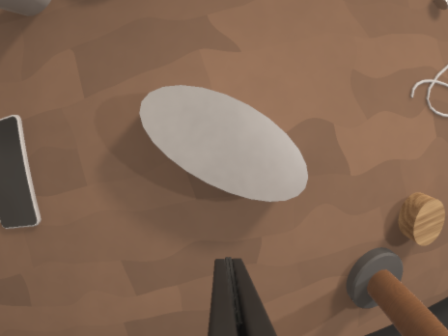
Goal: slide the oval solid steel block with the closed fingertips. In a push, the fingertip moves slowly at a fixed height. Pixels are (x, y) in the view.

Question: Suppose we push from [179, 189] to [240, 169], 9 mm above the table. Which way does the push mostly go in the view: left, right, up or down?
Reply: right

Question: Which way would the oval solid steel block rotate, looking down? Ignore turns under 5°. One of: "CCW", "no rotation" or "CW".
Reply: CCW
